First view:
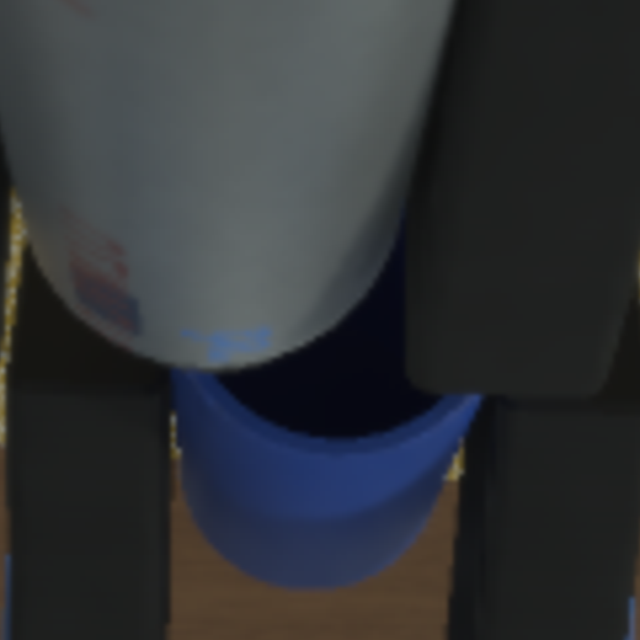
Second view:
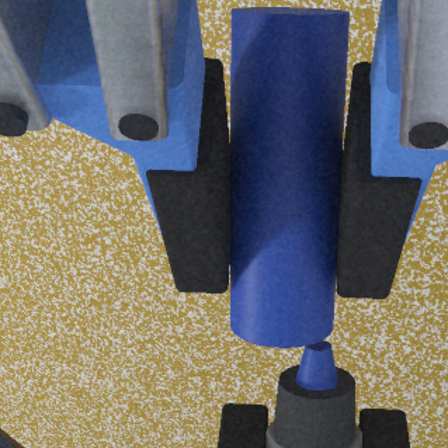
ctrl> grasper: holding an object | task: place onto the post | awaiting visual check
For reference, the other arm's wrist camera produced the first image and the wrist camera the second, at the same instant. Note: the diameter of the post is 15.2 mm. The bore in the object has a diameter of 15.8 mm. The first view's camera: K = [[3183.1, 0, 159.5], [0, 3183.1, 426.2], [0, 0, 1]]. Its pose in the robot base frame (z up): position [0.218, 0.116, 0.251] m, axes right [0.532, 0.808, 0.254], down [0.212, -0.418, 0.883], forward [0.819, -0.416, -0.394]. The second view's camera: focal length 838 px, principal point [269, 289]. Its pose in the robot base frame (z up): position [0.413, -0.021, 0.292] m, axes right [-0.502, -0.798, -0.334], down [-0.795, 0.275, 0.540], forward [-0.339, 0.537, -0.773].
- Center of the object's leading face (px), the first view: [338, 290]
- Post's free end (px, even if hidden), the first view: [211, 268]
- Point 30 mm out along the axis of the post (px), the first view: [212, 382]
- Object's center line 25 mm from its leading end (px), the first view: [323, 382]
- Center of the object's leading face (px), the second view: [281, 326]
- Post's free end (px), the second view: [318, 345]
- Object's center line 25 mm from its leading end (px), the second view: [285, 186]
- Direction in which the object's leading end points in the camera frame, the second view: [-0.02, 0.93, 0.37]
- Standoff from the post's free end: 3.4 mm
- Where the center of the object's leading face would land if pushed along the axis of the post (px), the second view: [281, 344]
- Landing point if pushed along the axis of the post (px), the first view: [340, 275]
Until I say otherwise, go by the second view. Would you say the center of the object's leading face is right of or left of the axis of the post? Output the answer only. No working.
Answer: Left
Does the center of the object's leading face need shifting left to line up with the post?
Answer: No
